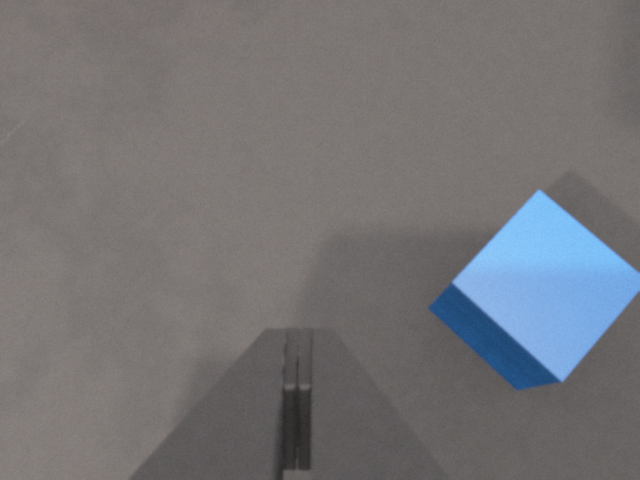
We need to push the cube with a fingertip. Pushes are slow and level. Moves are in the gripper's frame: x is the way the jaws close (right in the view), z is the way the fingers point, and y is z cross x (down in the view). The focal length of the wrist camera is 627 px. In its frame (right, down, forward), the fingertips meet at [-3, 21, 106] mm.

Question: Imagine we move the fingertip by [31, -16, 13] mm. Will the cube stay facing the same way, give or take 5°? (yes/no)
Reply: no

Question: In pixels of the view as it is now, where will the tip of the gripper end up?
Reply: [477, 251]

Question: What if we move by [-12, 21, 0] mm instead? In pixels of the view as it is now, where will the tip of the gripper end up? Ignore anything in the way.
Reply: [233, 463]

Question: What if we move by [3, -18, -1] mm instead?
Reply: [319, 271]
